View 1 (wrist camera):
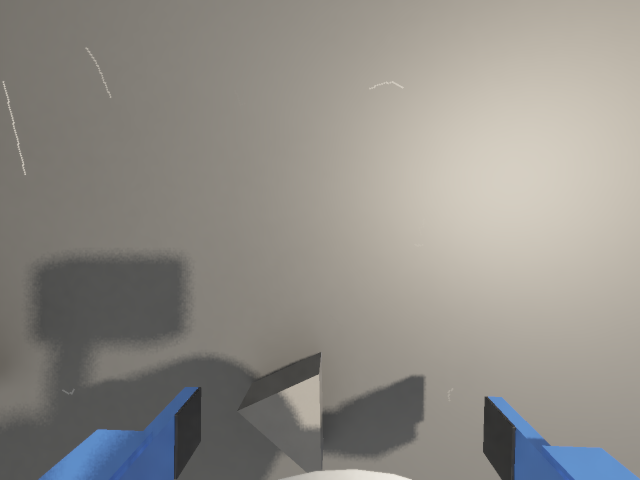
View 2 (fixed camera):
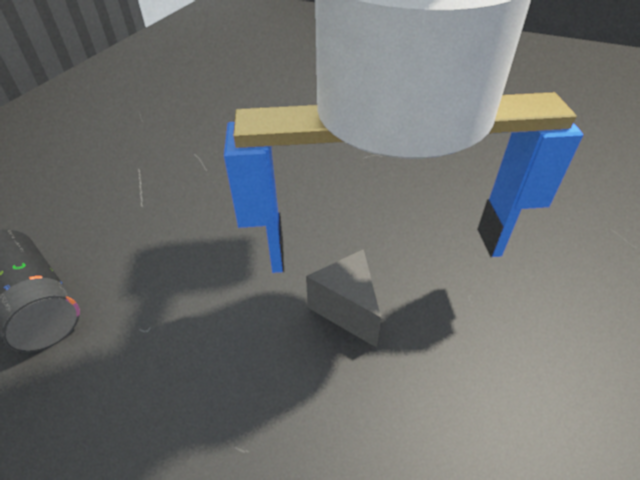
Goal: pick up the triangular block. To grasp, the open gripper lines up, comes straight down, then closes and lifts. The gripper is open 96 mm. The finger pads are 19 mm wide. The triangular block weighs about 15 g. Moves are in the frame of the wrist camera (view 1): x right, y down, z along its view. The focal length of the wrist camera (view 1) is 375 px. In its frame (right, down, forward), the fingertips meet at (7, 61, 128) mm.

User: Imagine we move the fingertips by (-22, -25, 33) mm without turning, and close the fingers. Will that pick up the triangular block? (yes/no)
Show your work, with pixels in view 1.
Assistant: Open fingertips: (173, 320) and (396, 326)
Their height above the table: 4 mm
Way in: clear.
Between the pads: nothing. They close 4 mm to the side of it.
Answer: no
